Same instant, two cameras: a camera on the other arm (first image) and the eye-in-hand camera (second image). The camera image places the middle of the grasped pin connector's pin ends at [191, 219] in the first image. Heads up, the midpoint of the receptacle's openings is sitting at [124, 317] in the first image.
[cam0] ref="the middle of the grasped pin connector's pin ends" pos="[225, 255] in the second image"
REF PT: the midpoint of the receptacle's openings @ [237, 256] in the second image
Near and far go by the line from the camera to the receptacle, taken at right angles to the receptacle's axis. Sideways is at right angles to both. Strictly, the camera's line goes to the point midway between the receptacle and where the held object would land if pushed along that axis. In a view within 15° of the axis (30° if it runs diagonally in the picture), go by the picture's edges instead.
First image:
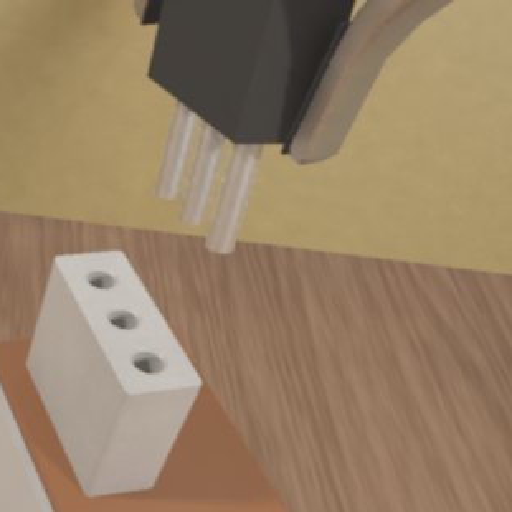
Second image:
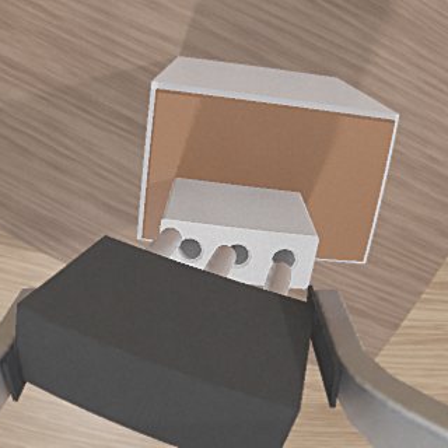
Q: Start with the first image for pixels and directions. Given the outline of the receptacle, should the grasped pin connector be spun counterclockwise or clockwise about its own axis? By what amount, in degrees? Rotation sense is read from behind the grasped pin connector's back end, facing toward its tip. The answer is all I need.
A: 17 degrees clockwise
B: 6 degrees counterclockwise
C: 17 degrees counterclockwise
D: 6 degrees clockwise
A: B
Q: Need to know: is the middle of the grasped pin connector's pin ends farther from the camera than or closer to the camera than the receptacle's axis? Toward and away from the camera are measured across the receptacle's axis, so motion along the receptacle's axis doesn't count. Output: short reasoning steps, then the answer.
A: The first image: tip at [191, 219], receptacle at [124, 317]
The second image: tip at [225, 255], receptacle at [237, 256]
Let g be the gap along the axis, d the offset away from the first image's camera, and s the offset to the right in the first image
s ≈ 5.3 mm
In the first image it looks 21.0 mm out along the axis: 0.77 g + 0.64 d - 0.01 s = 21.0
In the second image it looks -0.3 mm out along the axis: 0.47 g - 0.65 d - 0.6 s = -0.3
Solving: g = 19.4 mm, d = 9.6 mm
Final answer: Farther
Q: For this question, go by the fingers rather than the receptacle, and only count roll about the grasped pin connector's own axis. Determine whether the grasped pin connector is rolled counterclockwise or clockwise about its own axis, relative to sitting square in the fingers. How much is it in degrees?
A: Clockwise, 15 degrees
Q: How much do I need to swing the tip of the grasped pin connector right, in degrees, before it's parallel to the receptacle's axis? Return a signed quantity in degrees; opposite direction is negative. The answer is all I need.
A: -6
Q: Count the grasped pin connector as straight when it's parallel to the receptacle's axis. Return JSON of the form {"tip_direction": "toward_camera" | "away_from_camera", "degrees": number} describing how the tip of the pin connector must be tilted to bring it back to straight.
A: {"tip_direction": "away_from_camera", "degrees": 12}
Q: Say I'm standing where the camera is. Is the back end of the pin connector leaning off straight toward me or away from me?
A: Away
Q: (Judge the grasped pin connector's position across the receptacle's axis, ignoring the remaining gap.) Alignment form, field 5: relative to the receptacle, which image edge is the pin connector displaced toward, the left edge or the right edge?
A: Right edge
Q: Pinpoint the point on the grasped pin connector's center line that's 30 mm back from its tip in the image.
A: [234, 54]
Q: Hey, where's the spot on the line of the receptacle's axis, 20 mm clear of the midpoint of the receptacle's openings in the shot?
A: [153, 236]
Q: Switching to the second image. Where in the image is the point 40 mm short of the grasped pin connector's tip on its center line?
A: [161, 364]
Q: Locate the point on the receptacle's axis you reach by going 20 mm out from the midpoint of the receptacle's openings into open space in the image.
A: [239, 298]
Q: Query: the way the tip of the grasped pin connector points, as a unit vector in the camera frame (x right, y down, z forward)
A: [0.22, -0.12, 0.97]
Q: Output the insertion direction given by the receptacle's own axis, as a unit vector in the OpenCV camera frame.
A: [0.00, -0.19, 0.98]
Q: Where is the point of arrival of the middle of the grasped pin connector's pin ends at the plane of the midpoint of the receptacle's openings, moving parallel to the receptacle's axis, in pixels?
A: [225, 218]
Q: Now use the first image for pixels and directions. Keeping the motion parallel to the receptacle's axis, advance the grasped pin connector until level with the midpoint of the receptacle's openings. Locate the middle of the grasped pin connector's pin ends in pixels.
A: [160, 297]
